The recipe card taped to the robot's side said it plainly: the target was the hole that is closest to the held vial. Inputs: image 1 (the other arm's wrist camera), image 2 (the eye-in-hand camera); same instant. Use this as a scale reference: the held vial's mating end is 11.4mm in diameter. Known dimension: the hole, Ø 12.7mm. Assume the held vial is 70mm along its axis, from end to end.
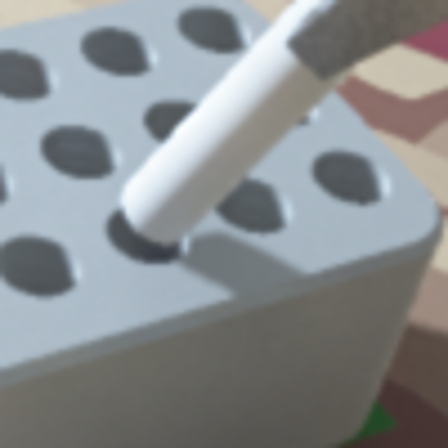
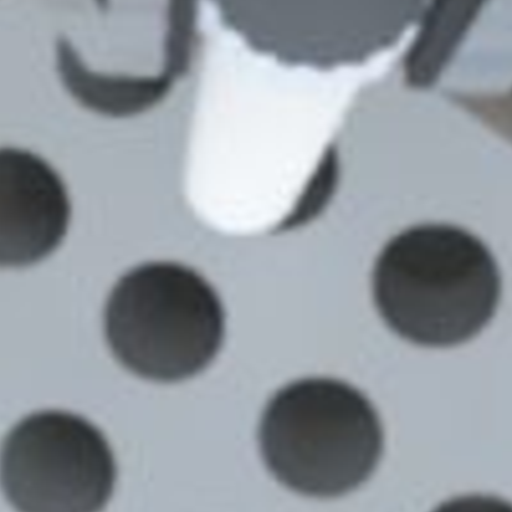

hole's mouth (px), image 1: (147, 234)
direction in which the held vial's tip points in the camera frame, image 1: [-0.38, 0.48, 0.79]
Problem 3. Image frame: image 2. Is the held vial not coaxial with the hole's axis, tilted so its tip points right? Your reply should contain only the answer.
no
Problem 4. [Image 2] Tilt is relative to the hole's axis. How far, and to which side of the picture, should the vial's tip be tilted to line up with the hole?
9.4° to the right
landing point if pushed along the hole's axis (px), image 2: (243, 172)
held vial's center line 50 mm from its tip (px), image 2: (287, 42)
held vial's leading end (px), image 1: (155, 211)
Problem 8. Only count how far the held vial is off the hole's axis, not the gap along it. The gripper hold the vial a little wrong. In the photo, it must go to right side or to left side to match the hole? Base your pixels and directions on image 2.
Right side
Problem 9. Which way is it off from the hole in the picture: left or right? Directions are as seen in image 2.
Left
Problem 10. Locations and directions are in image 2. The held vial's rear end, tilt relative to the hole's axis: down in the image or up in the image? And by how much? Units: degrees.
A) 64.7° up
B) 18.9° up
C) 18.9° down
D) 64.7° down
B
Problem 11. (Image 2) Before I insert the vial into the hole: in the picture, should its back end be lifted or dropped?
Dropped
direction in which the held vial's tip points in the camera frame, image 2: [-0.01, 0.23, 0.97]
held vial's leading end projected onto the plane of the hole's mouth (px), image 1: (152, 221)
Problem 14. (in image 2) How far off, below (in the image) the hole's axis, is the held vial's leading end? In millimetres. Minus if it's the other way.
0
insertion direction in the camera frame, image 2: [0.16, -0.09, 0.98]
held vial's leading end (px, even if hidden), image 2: (241, 175)
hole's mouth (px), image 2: (275, 169)
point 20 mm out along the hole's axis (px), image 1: (178, 133)
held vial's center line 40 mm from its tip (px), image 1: (287, 75)
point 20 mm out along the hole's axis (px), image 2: (255, 200)
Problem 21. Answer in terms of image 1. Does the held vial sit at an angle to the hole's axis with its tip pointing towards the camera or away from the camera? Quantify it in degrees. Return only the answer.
away, 13.3°
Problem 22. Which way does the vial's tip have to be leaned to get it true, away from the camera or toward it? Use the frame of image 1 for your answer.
Toward
